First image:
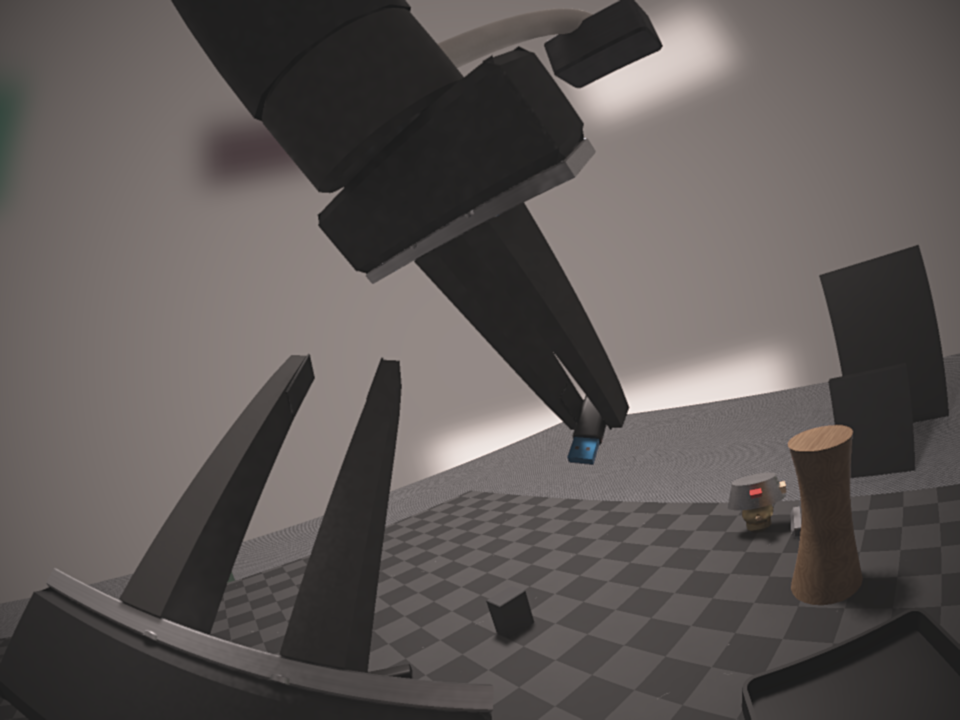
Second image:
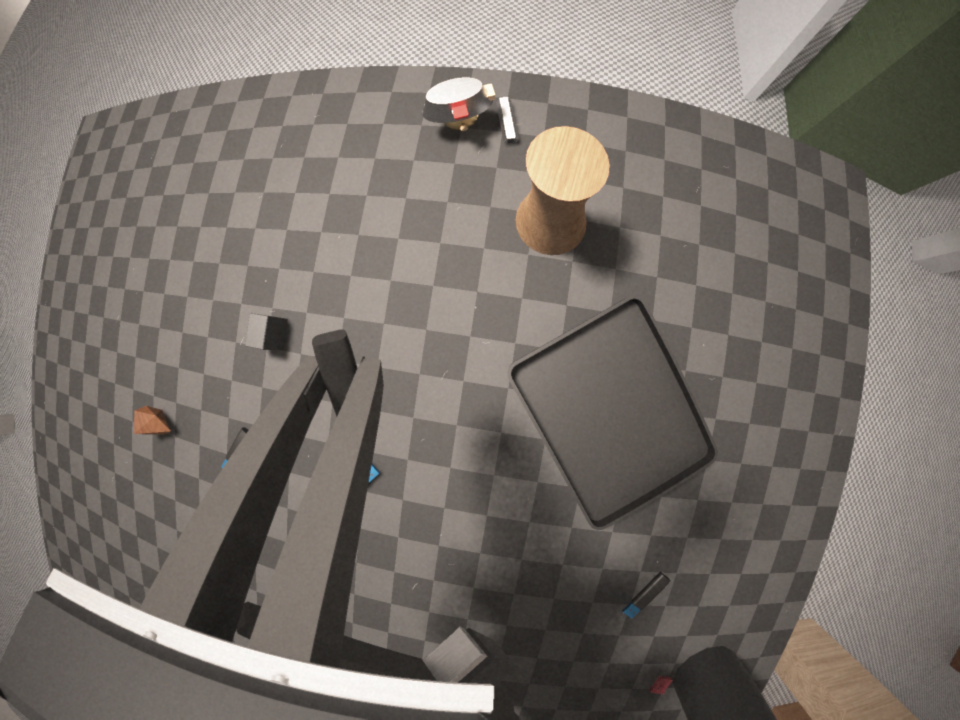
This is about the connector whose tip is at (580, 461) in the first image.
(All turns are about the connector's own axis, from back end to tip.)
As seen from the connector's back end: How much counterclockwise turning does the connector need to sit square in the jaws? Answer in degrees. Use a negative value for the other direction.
-18
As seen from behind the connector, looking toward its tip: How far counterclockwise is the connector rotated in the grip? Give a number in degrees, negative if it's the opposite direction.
18
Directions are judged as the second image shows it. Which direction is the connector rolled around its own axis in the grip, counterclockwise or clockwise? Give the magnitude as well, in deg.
Counterclockwise, 18 degrees
